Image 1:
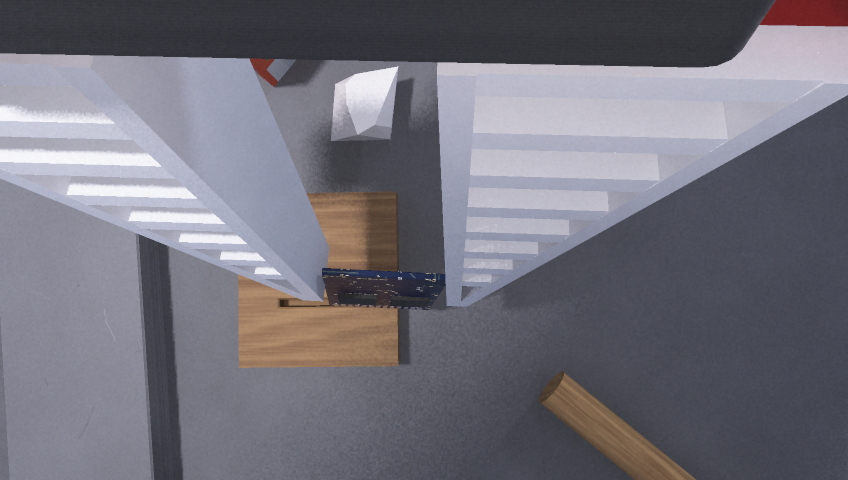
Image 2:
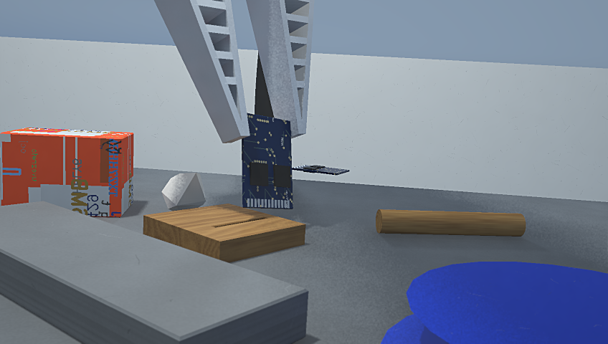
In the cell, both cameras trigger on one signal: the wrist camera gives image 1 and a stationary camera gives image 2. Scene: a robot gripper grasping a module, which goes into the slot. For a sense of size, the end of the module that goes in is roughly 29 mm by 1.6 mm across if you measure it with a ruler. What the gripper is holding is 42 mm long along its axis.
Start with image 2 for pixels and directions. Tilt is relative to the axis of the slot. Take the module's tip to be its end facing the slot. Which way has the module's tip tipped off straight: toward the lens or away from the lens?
Toward the lens, by 16°.
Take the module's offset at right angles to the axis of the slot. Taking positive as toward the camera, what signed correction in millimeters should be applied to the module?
+10.6 mm
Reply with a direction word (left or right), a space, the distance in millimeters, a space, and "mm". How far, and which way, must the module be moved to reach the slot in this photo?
left 12.0 mm
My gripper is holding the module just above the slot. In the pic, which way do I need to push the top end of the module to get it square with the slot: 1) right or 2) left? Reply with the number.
1
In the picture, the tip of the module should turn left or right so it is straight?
left
